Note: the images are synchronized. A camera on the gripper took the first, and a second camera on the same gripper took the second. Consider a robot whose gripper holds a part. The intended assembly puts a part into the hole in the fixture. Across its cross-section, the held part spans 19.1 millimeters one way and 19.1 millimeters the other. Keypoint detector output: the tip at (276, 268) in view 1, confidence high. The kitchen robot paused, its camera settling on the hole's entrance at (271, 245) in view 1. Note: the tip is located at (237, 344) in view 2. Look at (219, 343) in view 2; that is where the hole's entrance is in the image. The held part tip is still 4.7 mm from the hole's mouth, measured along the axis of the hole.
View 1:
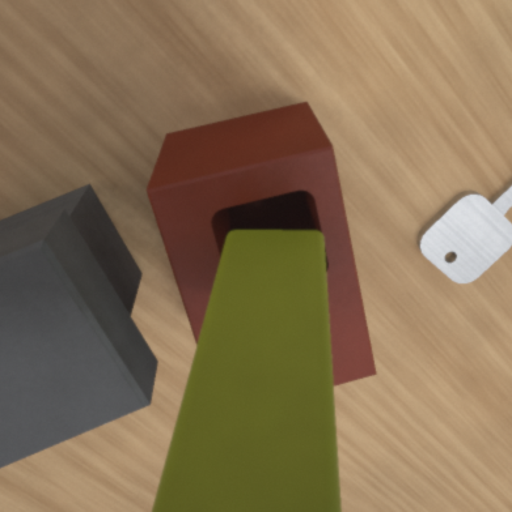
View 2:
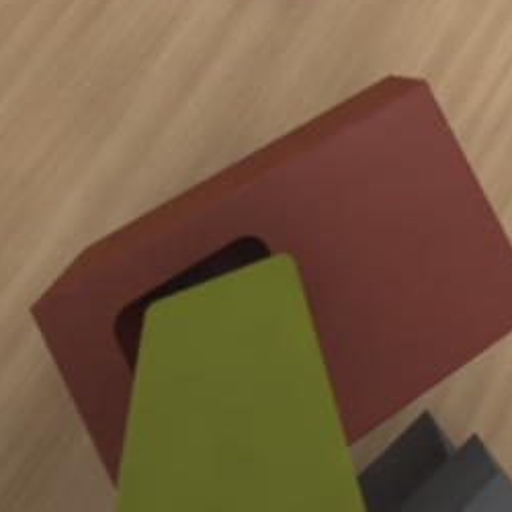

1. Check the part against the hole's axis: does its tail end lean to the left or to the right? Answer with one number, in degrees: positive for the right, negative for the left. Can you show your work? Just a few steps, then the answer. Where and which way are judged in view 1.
Tip at (276, 268)
30 mm back along its center line: (265, 389)
If it were straight, that would be at (294, 383)
The difference has a component of 30.2 px to the left
At about 6.88 px/mm, that's 30.2 / 6.88 = 4.4 mm
Its tail end leans asin(4.4 / 30) = 8° that way, so its tip points to the right
Final answer: -8

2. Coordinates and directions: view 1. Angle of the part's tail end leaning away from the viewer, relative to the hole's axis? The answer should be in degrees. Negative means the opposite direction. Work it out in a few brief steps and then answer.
Tip at (276, 268)
30 mm back along its center line: (265, 389)
If it were straight, that would be at (294, 383)
The difference has a component of 1.7 px away from the viewer
At about 5.42 px/mm, that's 1.7 / 5.42 = 0.3 mm
Its tail end leans asin(0.3 / 30) = 1° that way, so its tip points toward the viewer
Final answer: +1

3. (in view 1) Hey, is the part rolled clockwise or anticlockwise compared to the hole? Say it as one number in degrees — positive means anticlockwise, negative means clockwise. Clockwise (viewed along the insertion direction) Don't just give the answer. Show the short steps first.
Across its tip, its midline runs from (234, 268) to (317, 268)
Matched to the hole, that would run from (235, 275) to (317, 261)
So it's rolled about 11° clockwise
Final answer: -11

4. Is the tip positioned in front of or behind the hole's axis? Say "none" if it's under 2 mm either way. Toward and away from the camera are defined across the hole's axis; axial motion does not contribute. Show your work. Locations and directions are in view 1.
View 1: tip at (276, 268), hole at (271, 245)
View 2: tip at (237, 344), hole at (219, 343)
Let g be the gap along the axis, d the offset away from view 1's camera, and s the offset to the right in view 1
s ≈ 0.2 mm
In view 1 it looks 4.7 mm out along the axis: 0.51 g + 0.86 d = 4.7
In view 2 it looks 0.0 mm out along the axis: 0.3 g - 0.48 d - 0.83 s = 0.0
Solving: g = 4.8 mm, d = 2.6 mm
Final answer: Behind

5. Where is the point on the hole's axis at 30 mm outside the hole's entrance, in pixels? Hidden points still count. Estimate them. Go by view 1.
(287, 346)

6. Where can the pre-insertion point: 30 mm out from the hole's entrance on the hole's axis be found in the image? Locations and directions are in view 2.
(204, 447)

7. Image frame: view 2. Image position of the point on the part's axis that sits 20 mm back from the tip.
(244, 433)

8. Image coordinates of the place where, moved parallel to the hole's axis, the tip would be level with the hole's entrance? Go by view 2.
(238, 332)

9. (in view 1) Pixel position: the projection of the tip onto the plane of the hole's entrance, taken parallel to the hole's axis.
(274, 256)

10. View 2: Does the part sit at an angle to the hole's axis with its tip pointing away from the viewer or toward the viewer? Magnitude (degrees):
7° toward

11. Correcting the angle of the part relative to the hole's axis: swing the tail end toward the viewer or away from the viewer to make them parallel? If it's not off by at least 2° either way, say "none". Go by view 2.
Toward

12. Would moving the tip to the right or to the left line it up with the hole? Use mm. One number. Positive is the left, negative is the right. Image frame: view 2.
+2.3

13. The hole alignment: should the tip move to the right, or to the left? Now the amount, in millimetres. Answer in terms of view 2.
2.3 mm left
